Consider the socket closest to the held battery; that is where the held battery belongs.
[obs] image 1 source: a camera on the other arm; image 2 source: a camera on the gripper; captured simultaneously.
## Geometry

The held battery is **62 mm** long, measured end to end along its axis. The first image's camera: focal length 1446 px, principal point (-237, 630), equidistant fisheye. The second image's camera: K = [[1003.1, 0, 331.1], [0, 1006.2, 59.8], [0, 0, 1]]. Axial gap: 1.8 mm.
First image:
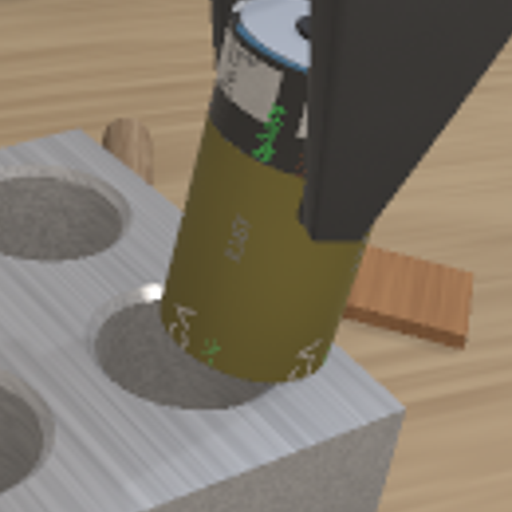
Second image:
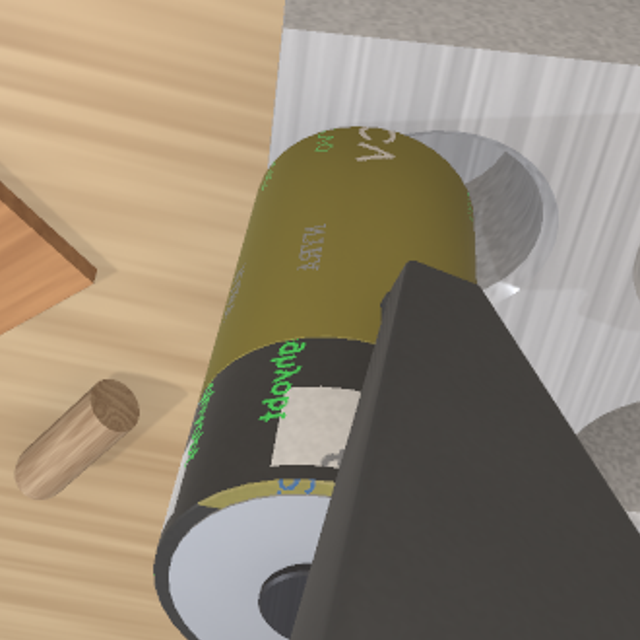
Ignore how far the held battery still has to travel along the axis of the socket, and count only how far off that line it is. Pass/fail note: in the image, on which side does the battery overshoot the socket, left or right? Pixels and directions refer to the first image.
Right
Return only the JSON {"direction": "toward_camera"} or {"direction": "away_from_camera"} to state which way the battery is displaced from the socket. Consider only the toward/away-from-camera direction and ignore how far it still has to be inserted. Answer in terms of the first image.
{"direction": "away_from_camera"}
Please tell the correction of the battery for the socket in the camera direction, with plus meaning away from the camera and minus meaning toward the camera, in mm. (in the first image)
-6 mm
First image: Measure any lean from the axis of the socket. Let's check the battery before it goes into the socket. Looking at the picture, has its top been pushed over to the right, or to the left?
Right
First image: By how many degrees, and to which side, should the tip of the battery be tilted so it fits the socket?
6° to the right
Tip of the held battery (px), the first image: (244, 327)
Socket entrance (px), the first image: (186, 344)
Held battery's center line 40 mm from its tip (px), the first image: (298, 144)
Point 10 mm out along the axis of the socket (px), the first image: (192, 300)
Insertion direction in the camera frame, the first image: [0.08, 0.66, 0.75]
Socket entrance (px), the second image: (434, 230)
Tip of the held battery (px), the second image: (363, 218)
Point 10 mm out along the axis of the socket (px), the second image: (440, 276)
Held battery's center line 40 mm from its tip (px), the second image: (338, 428)
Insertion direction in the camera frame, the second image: [0.01, -0.53, 0.85]
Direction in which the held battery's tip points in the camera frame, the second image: [0.10, -0.47, 0.88]
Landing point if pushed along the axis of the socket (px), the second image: (363, 210)
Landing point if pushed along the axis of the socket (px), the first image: (242, 335)
